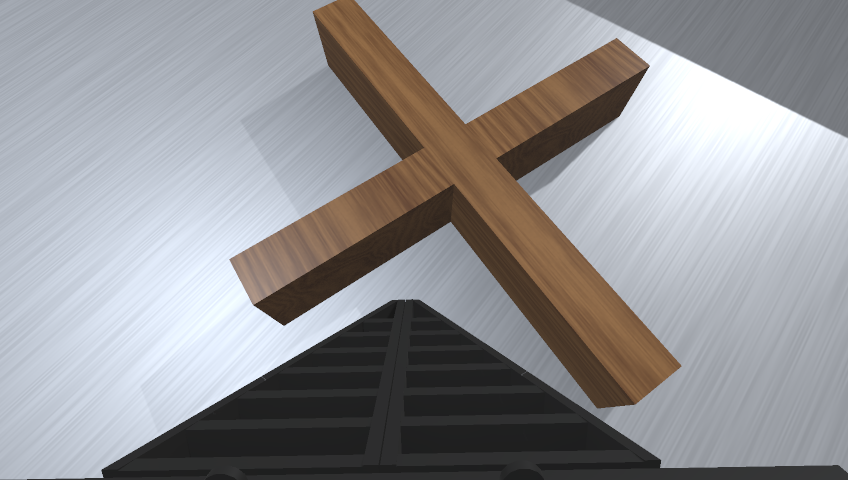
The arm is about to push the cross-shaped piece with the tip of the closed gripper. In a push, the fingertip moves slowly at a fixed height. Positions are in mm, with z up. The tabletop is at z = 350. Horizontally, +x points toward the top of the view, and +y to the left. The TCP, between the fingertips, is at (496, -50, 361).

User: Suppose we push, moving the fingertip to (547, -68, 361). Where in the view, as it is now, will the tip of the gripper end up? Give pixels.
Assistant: (463, 162)

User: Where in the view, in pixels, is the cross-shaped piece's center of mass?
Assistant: (457, 175)

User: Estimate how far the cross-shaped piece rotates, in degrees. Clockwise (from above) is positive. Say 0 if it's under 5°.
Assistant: 0
